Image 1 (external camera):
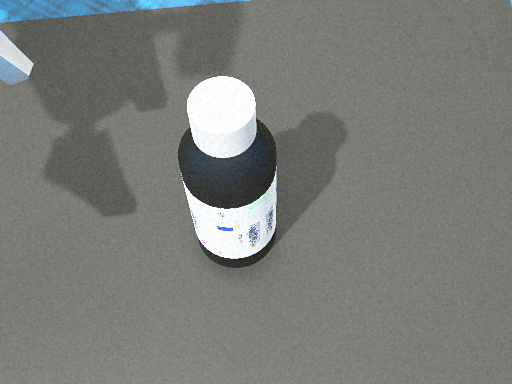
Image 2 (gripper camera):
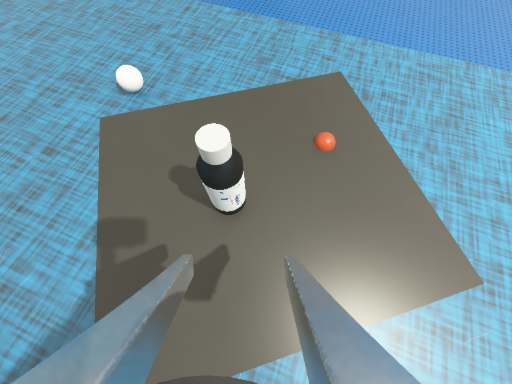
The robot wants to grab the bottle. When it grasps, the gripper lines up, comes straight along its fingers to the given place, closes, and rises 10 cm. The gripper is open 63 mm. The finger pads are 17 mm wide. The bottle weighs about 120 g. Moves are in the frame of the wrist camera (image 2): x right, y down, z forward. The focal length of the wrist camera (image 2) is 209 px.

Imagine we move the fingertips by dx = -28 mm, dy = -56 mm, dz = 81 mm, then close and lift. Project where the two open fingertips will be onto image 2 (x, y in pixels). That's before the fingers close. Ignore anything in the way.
(189, 186) and (248, 186)

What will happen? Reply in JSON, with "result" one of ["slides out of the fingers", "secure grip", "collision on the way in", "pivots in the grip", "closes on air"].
{"result": "secure grip"}

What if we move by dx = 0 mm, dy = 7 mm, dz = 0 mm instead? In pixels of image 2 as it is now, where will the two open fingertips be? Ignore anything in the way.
(193, 274) and (284, 274)

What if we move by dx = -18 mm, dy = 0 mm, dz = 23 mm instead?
(179, 255) and (258, 255)

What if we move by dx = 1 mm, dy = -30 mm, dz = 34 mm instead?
(206, 215) and (279, 215)

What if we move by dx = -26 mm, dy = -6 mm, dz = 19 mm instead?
(167, 249) and (248, 249)

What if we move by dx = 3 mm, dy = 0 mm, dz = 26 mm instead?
(206, 254) and (283, 253)

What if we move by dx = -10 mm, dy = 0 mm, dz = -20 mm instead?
(165, 277) and (271, 277)

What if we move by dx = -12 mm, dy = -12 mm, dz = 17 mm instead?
(183, 241) and (265, 241)

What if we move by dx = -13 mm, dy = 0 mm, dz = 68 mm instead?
(200, 241) and (262, 241)
